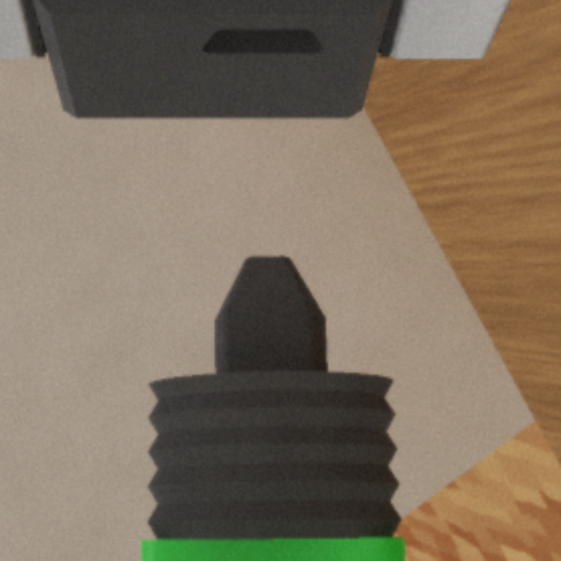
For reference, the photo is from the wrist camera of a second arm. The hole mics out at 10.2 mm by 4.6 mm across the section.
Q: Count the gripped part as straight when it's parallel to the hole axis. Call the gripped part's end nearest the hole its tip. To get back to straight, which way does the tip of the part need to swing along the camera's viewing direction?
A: Away from the camera
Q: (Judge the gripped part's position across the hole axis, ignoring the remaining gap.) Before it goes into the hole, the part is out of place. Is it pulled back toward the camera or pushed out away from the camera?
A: Pushed out
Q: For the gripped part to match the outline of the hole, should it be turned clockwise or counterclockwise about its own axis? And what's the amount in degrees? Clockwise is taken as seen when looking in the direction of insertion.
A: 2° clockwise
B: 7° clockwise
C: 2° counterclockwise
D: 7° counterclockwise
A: B
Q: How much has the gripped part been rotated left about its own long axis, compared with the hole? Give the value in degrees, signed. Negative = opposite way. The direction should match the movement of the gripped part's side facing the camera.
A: 7
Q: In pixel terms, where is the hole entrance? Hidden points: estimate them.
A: x=263, y=41
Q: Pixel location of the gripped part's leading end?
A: x=267, y=257
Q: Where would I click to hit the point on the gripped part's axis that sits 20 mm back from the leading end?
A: x=273, y=517
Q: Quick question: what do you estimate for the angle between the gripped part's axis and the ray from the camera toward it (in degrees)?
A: 78°
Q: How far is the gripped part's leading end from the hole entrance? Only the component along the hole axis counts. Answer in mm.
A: 17 mm
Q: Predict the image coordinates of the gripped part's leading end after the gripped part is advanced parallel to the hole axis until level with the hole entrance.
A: x=263, y=72
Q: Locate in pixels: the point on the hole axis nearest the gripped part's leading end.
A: x=267, y=235
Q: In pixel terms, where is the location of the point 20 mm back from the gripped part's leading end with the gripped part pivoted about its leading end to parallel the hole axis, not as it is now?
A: x=272, y=516
